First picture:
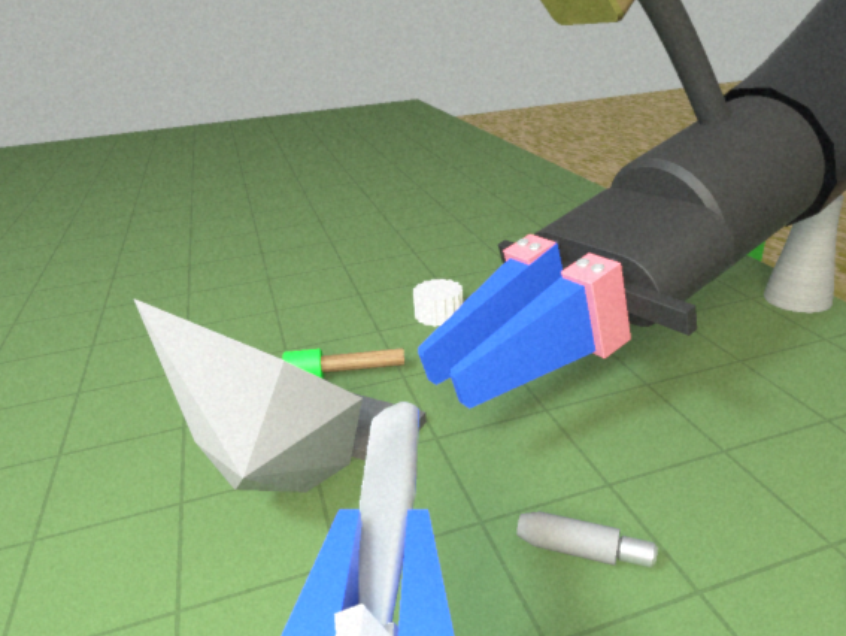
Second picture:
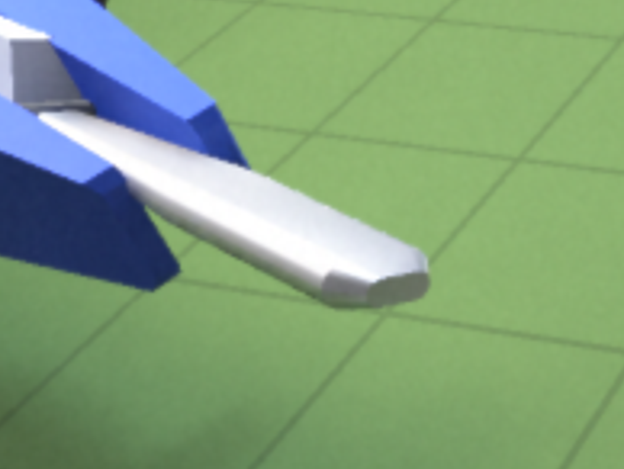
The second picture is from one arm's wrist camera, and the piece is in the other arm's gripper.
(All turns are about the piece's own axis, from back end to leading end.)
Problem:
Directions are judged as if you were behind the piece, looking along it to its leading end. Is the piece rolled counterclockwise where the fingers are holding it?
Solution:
Yes
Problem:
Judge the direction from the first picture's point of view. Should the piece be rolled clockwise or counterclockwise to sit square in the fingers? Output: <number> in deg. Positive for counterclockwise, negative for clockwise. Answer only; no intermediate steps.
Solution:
-28.0
